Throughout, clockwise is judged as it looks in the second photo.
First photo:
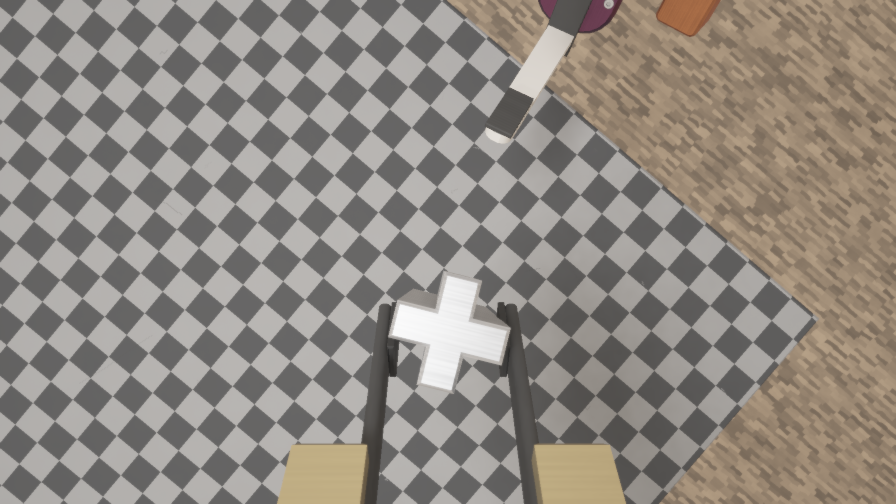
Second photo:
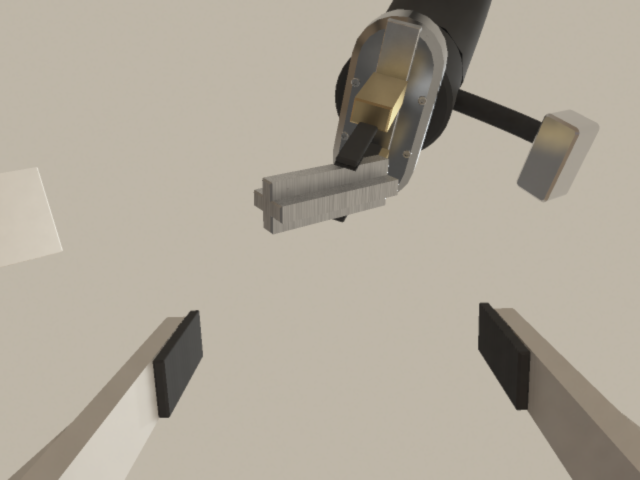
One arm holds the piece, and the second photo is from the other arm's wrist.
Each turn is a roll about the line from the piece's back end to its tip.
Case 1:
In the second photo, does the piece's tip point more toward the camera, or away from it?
Toward
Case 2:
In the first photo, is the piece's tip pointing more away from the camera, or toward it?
Away
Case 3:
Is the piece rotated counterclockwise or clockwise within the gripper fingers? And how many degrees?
14° counterclockwise
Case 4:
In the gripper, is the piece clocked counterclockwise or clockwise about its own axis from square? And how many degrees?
14° counterclockwise
